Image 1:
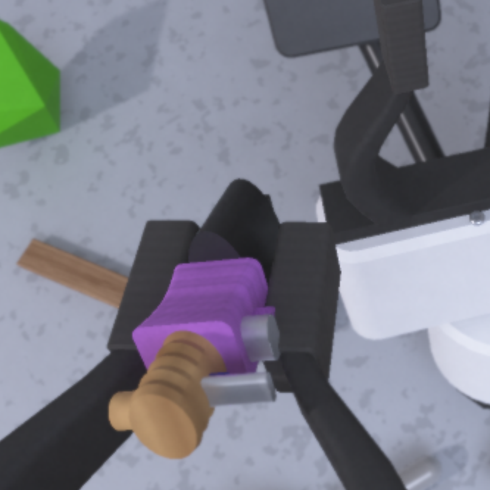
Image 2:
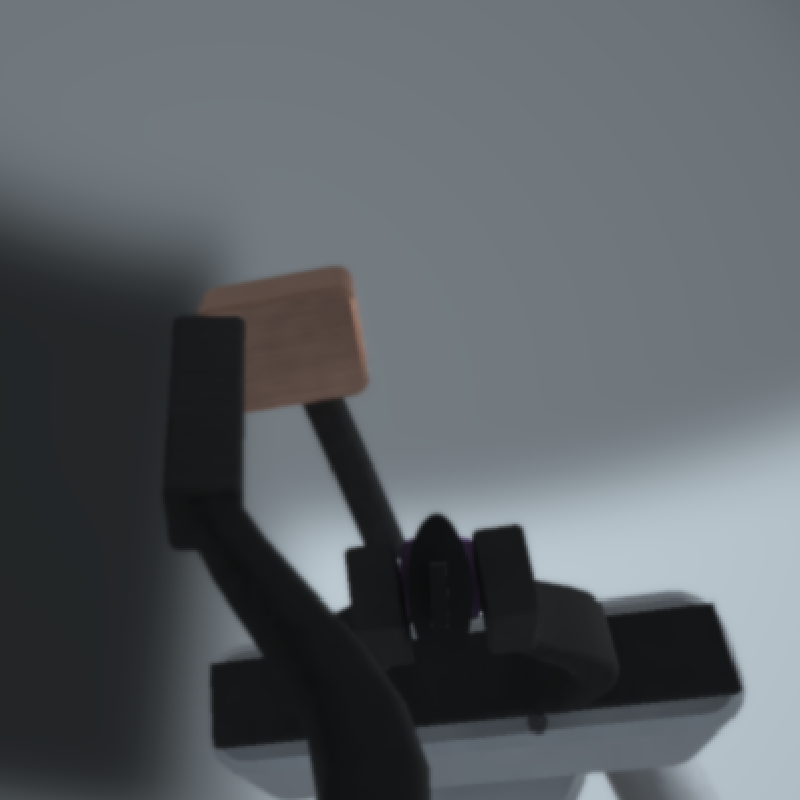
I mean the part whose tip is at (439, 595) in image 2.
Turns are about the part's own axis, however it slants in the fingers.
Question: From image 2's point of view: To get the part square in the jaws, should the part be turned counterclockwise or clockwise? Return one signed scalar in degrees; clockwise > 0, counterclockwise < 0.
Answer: -7.2

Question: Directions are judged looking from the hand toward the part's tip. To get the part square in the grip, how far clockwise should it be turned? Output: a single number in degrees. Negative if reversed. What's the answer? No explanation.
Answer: 7.2
